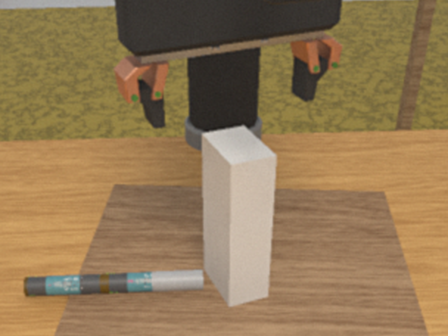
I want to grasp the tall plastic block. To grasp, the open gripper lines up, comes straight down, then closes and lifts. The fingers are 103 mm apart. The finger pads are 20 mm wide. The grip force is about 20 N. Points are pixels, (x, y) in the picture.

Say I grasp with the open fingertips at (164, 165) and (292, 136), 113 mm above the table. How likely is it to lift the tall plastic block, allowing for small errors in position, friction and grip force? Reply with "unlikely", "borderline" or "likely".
likely
